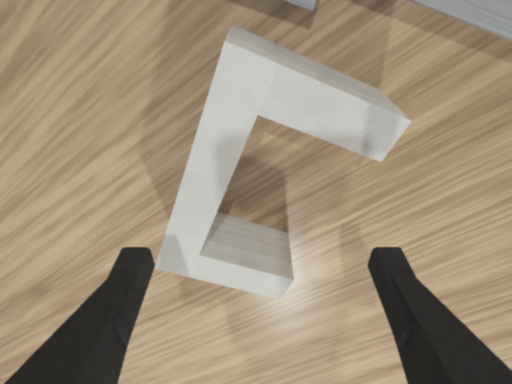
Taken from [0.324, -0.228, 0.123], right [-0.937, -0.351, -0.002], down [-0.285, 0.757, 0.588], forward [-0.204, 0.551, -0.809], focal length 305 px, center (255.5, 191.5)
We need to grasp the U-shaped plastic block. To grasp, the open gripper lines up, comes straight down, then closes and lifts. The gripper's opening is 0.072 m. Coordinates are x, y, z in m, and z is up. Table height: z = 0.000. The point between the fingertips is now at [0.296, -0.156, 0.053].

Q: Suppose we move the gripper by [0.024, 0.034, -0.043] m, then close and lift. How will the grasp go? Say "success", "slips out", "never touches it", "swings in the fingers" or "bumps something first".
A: success

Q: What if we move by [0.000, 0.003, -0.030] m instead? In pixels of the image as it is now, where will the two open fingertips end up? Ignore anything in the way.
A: [171, 207] and [343, 207]
